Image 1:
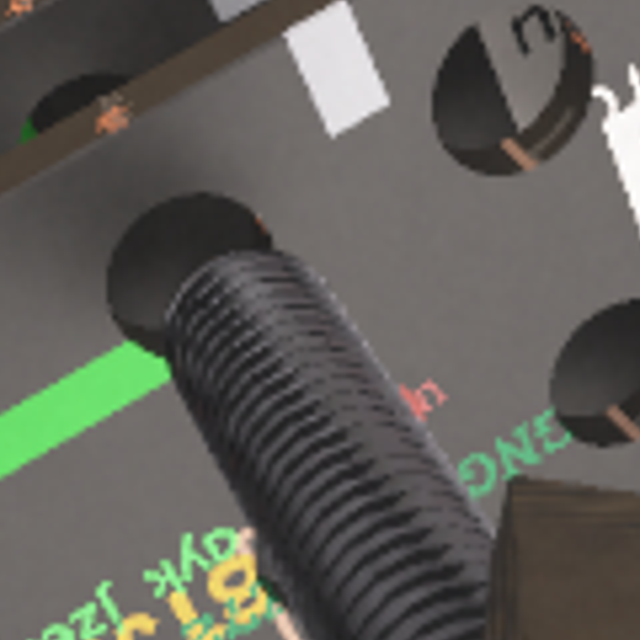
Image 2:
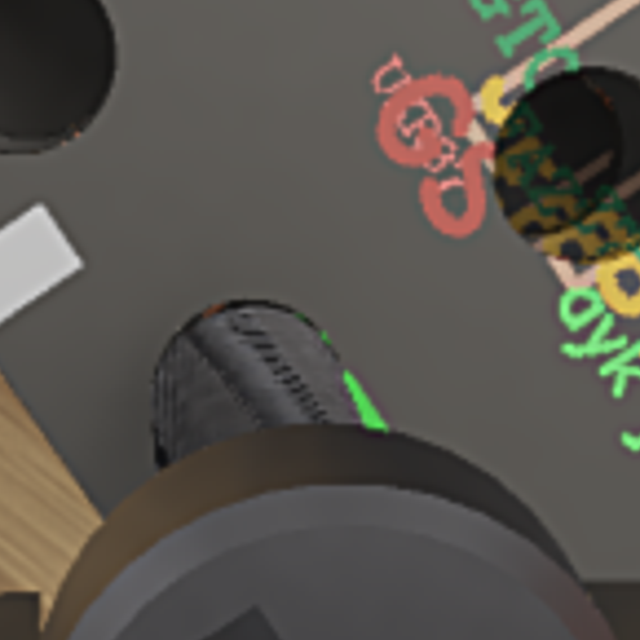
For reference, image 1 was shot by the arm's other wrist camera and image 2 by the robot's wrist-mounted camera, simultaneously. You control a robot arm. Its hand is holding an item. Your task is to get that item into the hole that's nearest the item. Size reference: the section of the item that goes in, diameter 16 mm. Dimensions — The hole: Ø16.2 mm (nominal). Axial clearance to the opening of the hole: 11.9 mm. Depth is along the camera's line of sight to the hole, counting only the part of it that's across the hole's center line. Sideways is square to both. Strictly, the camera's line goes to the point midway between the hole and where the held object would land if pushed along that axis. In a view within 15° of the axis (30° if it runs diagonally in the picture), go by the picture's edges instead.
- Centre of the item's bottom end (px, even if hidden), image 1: [246, 328]
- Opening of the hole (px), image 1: [192, 277]
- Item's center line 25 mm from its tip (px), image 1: [327, 462]
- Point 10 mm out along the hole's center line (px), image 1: [227, 324]
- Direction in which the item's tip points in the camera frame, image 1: [-0.30, -0.54, 0.79]
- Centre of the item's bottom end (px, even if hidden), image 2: [248, 402]
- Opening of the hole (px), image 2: [248, 395]
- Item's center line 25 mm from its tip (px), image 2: [265, 473]
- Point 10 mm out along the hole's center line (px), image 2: [254, 411]
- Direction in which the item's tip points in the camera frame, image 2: [-0.02, -0.26, 0.97]
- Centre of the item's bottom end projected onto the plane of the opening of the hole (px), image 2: [242, 384]
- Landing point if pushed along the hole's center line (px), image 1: [203, 272]
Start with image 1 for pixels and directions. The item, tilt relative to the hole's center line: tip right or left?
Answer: Right
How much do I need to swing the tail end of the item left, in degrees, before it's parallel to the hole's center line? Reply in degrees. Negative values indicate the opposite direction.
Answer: -3.1
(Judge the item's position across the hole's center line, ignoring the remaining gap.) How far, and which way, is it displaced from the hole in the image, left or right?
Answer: 1.1 mm right
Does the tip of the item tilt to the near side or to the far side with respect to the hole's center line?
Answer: Far side
